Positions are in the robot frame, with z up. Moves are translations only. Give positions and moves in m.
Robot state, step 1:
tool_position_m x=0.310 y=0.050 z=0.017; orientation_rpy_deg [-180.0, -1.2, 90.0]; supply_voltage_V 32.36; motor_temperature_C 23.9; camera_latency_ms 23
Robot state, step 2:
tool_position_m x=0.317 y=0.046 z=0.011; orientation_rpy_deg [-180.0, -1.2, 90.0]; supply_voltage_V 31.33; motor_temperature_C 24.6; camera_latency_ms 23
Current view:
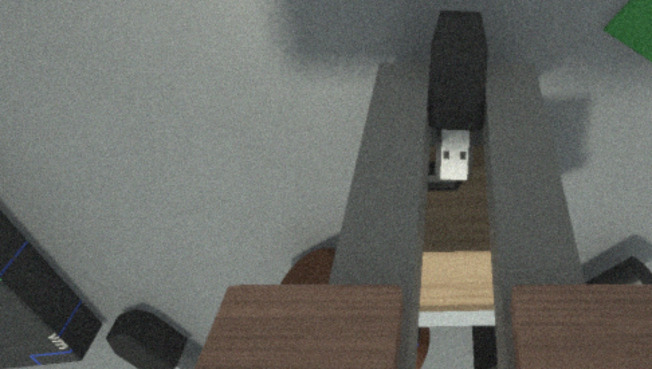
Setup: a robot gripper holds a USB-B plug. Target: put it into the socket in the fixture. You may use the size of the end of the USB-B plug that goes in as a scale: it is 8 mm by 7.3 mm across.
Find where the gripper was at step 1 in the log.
x=0.310 y=0.050 z=0.017
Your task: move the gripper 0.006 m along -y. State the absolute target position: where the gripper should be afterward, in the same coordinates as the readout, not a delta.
x=0.317 y=0.040 z=0.011
